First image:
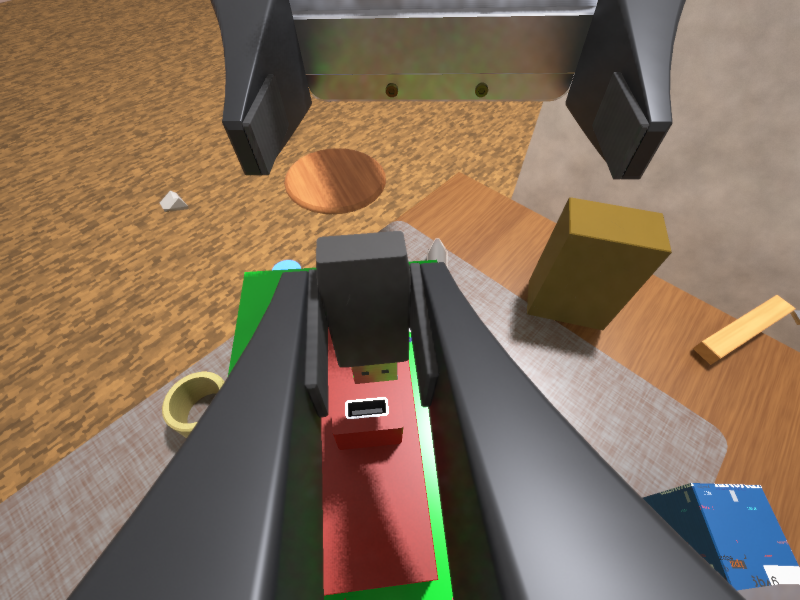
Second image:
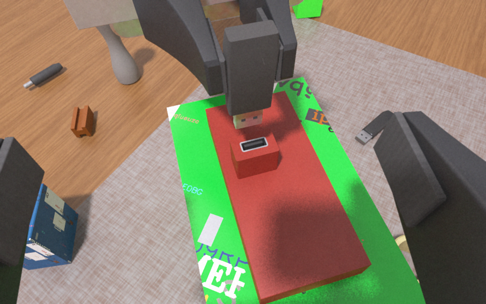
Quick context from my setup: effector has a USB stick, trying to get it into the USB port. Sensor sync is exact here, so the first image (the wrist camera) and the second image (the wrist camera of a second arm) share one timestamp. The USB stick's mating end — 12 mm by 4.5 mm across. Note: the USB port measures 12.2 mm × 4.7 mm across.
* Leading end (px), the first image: (375, 375)
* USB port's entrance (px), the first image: (367, 408)
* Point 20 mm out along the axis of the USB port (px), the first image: (363, 382)
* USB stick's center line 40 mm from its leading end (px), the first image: (364, 279)
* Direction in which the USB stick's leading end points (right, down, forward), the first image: [0.01, 0.63, 0.78]
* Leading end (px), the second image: (247, 122)
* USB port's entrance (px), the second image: (253, 144)
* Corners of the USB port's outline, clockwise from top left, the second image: (240, 143), (264, 137), (266, 145), (243, 151)
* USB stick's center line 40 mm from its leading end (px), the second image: (250, 52)
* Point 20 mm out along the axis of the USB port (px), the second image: (253, 118)
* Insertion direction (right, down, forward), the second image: [0.03, 0.56, 0.83]
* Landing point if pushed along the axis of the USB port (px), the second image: (248, 148)
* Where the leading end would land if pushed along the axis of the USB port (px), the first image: (377, 401)
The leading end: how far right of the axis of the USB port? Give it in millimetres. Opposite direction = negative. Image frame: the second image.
-2.8
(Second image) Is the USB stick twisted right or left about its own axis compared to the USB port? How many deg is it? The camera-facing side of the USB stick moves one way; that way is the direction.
0°
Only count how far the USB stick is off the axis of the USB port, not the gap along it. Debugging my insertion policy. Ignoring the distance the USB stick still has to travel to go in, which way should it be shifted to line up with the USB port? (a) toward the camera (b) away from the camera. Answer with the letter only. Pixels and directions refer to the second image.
b
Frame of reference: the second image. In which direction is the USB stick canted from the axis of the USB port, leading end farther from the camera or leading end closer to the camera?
Farther
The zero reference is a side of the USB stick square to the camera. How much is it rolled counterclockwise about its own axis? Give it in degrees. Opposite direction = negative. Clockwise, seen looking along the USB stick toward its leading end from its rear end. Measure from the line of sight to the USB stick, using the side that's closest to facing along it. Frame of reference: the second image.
18
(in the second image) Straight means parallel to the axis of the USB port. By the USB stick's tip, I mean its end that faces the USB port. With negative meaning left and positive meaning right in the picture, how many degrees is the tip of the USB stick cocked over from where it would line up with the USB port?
-2°
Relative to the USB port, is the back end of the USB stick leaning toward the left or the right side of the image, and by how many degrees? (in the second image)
Toward the right side, 2 degrees
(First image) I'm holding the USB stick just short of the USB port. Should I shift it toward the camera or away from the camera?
I should shift it toward the camera.
